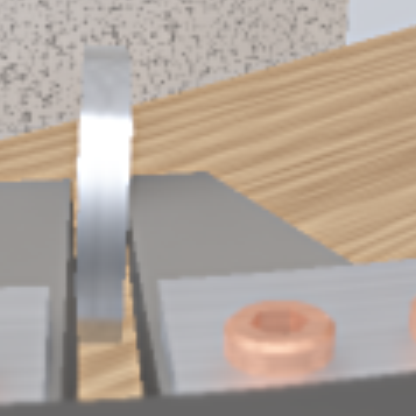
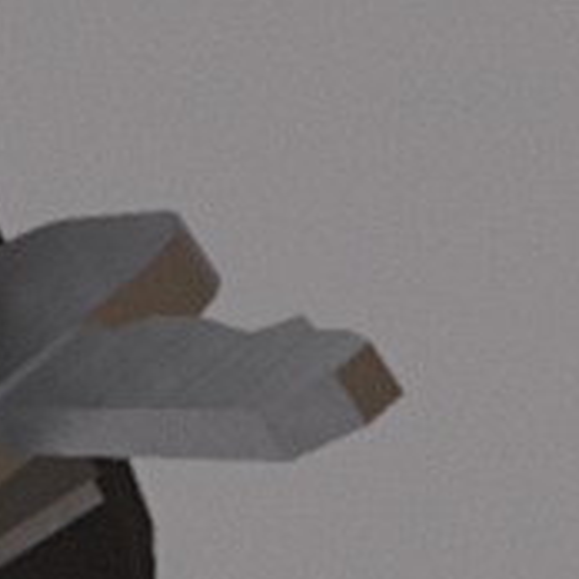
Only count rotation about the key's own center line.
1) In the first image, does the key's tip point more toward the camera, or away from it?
away
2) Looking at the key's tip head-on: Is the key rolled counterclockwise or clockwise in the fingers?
counterclockwise
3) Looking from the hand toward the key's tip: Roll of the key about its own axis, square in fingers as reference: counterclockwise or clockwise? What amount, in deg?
clockwise, 5°
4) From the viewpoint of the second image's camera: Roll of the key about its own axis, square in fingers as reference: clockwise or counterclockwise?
counterclockwise
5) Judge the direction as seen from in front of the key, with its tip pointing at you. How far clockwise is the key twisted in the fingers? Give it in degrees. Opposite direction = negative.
-5
